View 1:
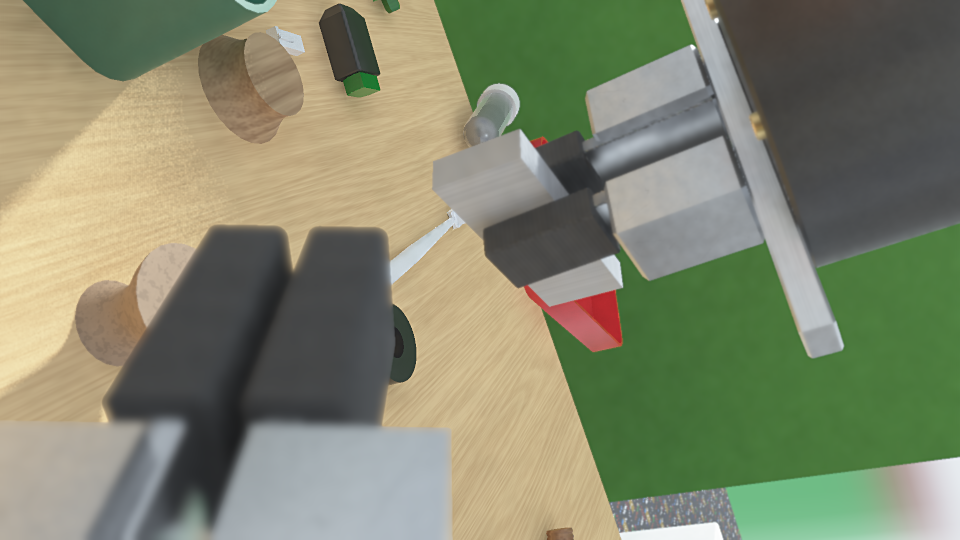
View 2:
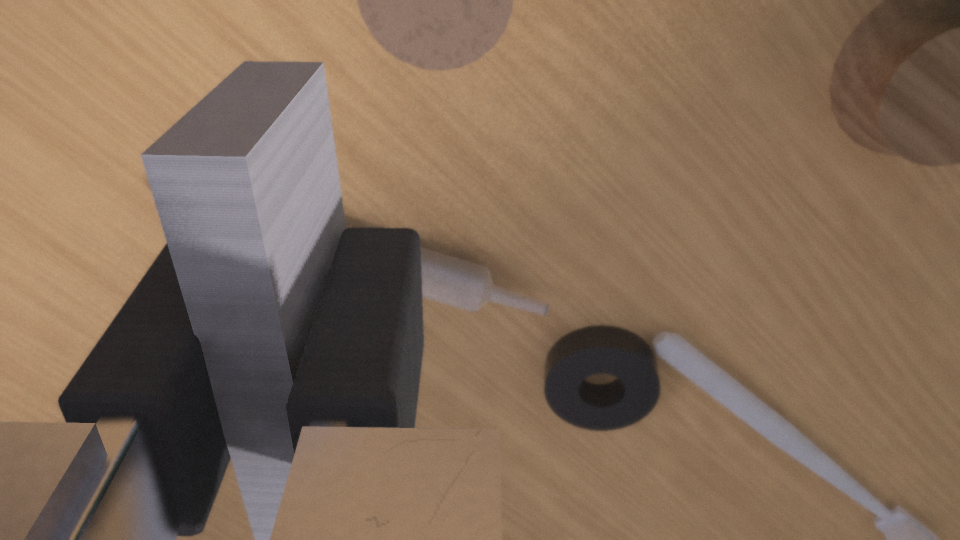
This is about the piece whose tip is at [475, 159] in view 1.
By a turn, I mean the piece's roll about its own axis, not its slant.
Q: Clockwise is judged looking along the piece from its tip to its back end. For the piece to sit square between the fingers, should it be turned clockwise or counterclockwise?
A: counterclockwise
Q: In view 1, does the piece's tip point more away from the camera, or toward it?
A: toward
